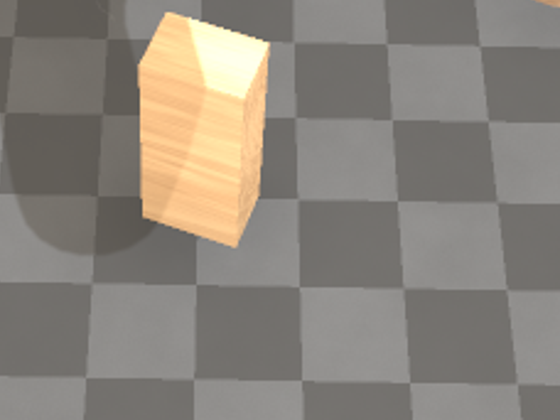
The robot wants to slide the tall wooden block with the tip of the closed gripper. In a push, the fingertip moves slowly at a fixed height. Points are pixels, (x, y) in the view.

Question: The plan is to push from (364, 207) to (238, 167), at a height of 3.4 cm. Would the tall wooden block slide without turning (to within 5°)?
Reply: Yes
